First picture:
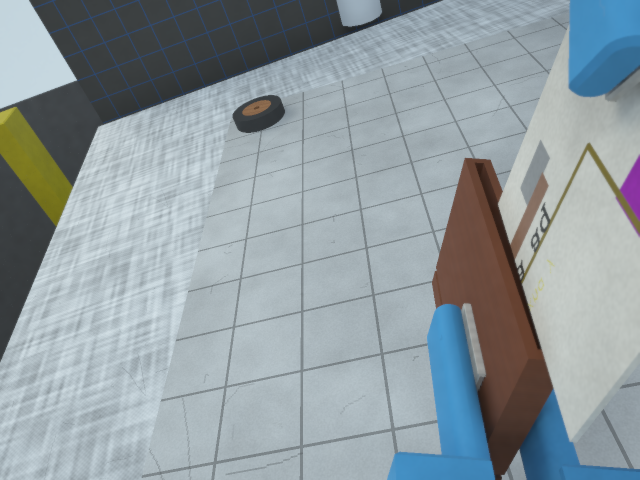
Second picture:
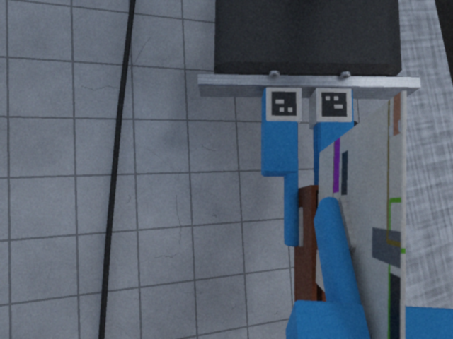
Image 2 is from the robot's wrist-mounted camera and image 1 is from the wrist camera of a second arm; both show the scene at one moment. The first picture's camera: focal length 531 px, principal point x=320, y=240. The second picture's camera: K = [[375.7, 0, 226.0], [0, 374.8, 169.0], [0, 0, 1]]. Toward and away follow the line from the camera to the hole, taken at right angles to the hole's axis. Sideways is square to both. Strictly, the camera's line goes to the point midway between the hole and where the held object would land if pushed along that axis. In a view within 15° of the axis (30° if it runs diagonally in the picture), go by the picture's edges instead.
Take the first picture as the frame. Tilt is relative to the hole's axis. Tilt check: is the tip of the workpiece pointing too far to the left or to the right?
left

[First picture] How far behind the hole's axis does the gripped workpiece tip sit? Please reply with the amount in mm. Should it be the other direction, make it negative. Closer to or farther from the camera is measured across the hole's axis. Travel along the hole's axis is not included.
-14.7

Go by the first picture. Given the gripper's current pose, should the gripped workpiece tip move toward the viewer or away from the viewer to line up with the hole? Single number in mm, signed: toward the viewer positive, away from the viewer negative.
-14.7

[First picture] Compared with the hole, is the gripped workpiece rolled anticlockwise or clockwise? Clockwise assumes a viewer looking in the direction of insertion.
Clockwise
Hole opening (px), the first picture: x=505, y=237
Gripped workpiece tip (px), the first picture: x=527, y=296
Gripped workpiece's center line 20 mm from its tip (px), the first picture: x=576, y=202
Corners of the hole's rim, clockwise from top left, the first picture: x=474, y=162, x=484, y=163, x=552, y=349, x=537, y=348
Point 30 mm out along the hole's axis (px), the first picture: x=557, y=91
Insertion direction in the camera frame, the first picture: [-0.06, 0.77, 0.64]
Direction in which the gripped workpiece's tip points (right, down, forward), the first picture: [-0.11, 0.76, 0.64]
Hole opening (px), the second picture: x=319, y=256
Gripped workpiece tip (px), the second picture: x=318, y=216
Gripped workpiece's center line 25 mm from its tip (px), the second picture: x=332, y=218
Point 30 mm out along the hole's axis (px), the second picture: x=340, y=267
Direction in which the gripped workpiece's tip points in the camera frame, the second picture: [0.05, 0.10, 0.99]
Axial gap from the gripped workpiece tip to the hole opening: 0.2 mm
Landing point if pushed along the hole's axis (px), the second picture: x=318, y=216
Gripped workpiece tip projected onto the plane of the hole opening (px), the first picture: x=527, y=297

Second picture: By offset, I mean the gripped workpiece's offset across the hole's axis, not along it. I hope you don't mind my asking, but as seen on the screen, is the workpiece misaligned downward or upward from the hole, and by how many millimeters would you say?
Upward, 16.4 mm
